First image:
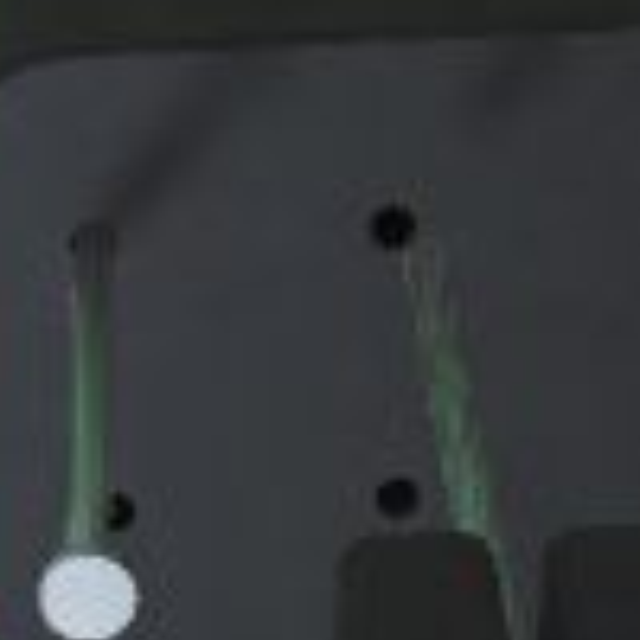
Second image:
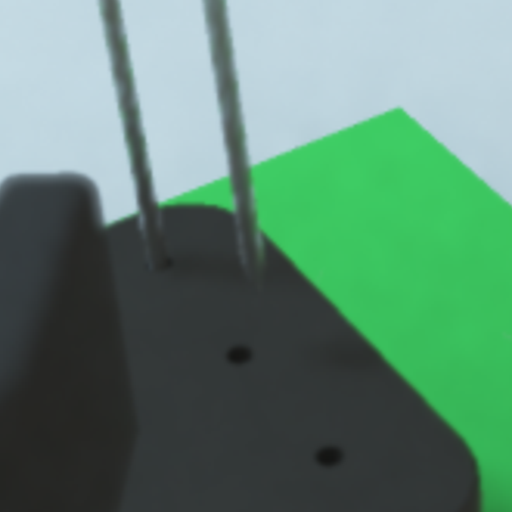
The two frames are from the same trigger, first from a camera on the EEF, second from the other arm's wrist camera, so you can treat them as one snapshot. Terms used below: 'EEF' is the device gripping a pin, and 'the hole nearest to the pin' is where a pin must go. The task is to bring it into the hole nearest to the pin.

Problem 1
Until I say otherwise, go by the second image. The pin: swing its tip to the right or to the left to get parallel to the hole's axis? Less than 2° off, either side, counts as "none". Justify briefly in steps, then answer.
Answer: Tip at (257,291)
20 mm back along its center line: (229,103)
If it were straight, that would be at (229,103)
The difference has a component of 0.0 px to the left
At about 12.41 px/mm, that's 0.0 / 12.41 = 0.0 mm
Its tail end leans asin(0.0 / 20) = 0° that way
Answer: none

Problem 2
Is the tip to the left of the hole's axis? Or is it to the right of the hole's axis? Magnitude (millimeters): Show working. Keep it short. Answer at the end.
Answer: Tip at (257,291), hole at (239,354)
Gap along the axis ≈ 6.8 mm
Pushed straight in, it lands at (266,349)
Its miss has a component of 27.5 px to the right
Scale that way ≈ 11.21 px/mm
Offset = 27.5 / 11.21 = 2.5 mm
Answer: right, 2.5 mm
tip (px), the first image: (417,234)
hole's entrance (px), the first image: (392,228)
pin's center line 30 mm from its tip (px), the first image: (470,496)
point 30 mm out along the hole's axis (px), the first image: (439,475)
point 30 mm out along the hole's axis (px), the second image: (194,76)
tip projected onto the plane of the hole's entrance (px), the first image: (407,186)

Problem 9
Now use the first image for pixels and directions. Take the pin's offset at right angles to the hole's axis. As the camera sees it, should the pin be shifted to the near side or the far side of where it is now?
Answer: the far side

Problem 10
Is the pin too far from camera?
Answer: No

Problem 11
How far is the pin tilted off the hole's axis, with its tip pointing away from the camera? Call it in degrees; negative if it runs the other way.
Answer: 0

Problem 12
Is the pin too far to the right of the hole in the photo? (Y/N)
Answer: Y

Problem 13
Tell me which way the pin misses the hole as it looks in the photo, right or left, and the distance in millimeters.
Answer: Right, 1.2 millimeters
